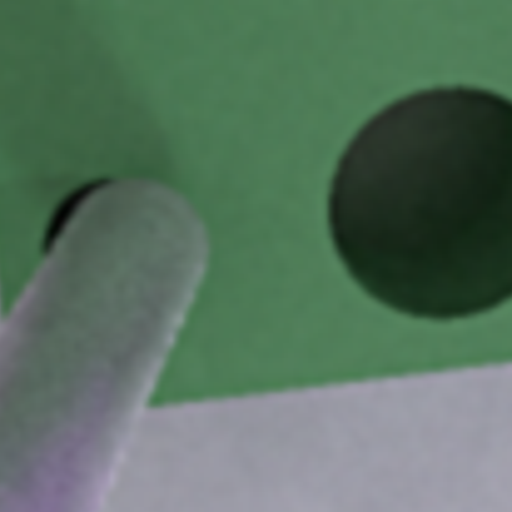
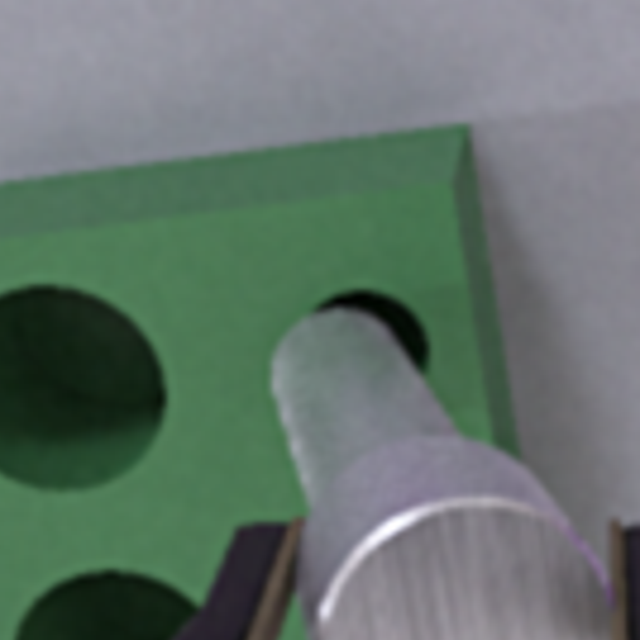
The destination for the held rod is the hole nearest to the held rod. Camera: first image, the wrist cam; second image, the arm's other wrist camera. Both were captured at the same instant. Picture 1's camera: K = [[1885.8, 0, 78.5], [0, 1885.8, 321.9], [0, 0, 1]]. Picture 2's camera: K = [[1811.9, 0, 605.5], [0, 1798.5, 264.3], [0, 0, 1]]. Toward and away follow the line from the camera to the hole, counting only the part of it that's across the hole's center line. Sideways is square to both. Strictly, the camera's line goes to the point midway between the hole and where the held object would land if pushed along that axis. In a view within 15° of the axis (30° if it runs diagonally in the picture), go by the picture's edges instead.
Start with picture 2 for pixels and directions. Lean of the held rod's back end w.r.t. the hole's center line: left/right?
right
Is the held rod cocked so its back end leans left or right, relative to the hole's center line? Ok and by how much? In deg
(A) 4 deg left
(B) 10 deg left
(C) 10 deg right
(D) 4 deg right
C
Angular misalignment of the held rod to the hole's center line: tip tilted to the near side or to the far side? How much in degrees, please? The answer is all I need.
far side, 12 deg
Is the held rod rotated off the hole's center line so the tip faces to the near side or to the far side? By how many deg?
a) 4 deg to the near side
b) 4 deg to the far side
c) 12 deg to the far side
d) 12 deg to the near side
c
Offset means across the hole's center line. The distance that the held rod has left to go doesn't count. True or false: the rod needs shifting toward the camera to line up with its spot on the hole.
True
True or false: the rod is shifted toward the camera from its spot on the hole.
False
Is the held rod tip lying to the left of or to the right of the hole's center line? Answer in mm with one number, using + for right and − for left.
-2.3
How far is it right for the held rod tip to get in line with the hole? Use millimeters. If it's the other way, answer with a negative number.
2.3
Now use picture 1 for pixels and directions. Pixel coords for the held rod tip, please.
[138, 245]
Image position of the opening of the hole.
[113, 247]
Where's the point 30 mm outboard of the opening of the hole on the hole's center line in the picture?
[120, 312]
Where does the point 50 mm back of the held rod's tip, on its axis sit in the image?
[43, 420]
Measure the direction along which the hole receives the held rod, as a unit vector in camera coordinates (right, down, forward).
[-0.01, -0.29, 0.96]
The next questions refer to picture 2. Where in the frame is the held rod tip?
[338, 373]
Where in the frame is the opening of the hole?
[364, 351]
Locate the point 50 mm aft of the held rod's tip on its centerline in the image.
[384, 469]
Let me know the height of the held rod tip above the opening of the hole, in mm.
4.6 mm
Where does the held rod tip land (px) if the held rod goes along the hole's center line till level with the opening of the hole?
[342, 362]
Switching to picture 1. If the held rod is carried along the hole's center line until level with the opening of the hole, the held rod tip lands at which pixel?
[136, 236]
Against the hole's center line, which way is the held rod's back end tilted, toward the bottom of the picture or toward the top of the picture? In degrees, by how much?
down, 7 deg
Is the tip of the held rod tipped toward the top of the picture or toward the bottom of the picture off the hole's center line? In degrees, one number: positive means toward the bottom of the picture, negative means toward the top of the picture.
-7
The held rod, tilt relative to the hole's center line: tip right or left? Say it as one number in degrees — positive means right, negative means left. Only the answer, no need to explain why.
14
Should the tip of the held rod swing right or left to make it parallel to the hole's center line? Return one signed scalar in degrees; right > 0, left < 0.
-14
